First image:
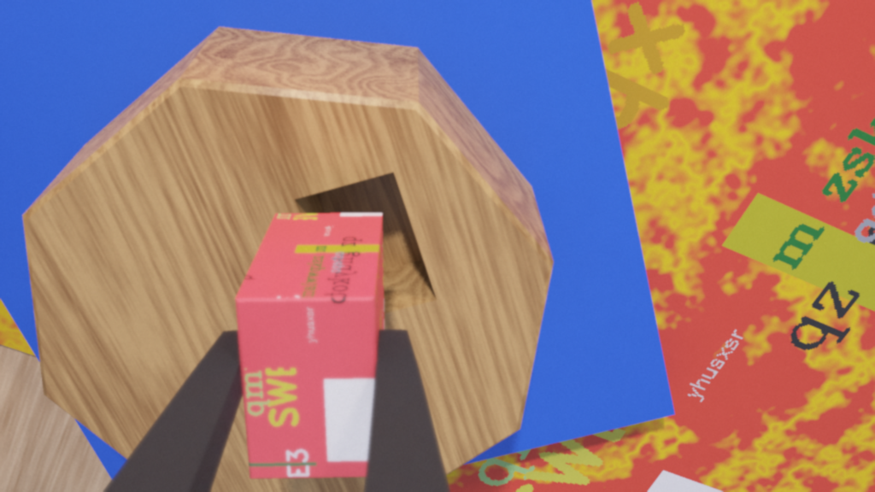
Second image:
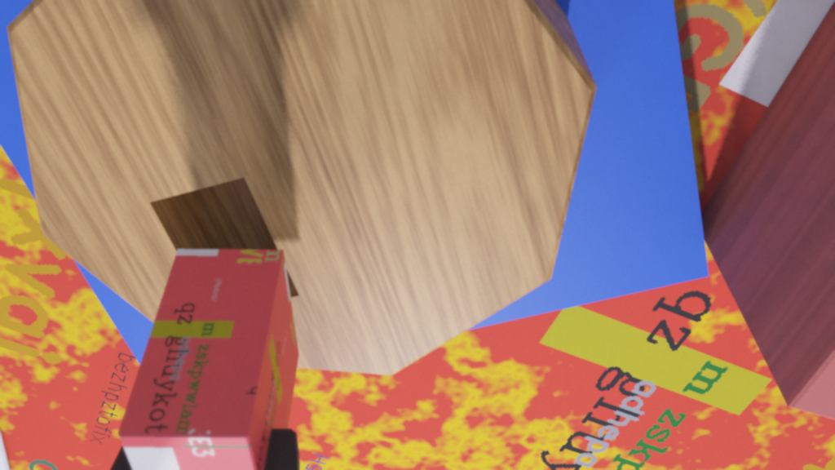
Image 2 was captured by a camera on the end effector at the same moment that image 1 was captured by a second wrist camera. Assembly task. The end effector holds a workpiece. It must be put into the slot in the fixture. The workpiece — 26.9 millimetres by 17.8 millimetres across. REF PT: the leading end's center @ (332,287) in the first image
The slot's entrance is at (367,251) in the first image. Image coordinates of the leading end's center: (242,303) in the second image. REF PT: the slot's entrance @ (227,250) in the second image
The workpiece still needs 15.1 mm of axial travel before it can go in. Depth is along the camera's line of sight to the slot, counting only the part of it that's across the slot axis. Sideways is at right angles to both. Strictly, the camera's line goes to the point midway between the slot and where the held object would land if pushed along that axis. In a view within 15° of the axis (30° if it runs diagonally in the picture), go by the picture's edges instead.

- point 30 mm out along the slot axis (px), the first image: (359,341)
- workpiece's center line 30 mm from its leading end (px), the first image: (315,367)
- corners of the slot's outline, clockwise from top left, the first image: (294,199), (393,171), (437,299), (344,323)
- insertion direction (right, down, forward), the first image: [-0.03, -0.47, 0.88]
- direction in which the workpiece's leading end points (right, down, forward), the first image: [-0.03, -0.33, 0.94]
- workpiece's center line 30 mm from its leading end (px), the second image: (209,447)
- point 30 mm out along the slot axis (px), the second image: (191,354)
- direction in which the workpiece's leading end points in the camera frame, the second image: [0.01, -0.67, 0.74]
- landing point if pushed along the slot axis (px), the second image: (256,255)
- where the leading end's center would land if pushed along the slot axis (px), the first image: (338,246)
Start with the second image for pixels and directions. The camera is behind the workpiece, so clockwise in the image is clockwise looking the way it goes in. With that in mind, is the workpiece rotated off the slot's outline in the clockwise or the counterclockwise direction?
It's rotated off in the clockwise direction.
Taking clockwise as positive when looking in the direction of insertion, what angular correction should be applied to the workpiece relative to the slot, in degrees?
-16.4°
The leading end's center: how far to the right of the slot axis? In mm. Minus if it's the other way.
5
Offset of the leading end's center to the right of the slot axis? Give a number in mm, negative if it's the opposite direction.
5
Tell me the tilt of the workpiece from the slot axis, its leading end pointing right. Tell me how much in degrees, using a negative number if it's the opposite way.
-2.7
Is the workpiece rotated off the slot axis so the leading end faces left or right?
left
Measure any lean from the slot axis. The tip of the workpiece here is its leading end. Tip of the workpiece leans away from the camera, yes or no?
No
